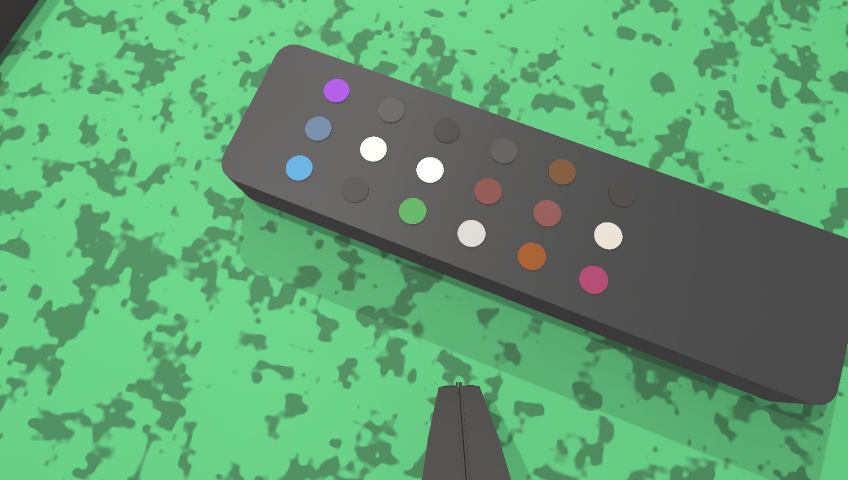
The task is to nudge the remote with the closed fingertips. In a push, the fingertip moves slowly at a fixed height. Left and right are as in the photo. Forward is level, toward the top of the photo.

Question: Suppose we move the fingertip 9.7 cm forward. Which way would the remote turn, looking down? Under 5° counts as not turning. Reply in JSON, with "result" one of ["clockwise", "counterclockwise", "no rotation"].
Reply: {"result": "clockwise"}

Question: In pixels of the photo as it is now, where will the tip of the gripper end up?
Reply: [451, 55]
